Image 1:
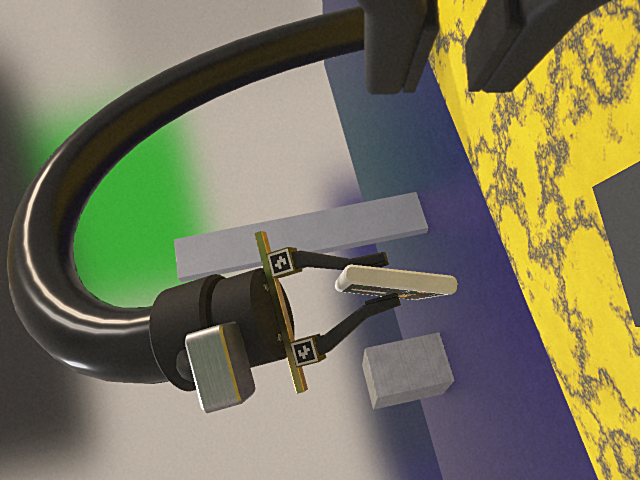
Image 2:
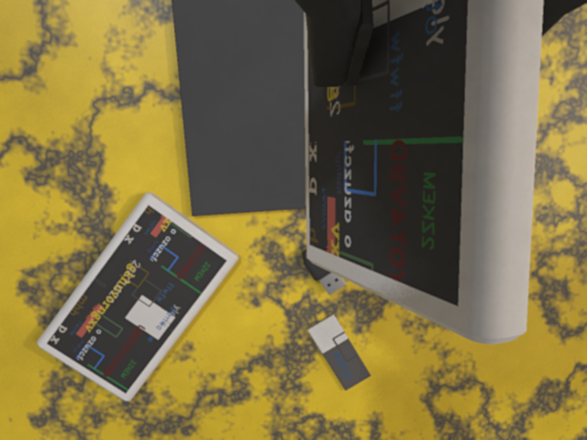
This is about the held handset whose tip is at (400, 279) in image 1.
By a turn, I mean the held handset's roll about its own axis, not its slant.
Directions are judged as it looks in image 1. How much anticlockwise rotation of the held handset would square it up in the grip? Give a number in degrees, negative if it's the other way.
22

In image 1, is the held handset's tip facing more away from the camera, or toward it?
toward

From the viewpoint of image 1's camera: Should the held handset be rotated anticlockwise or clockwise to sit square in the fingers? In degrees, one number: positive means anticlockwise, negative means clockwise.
22

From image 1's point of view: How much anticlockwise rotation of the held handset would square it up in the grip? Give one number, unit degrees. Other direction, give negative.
22

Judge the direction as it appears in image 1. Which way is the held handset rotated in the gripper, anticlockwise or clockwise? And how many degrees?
22° clockwise
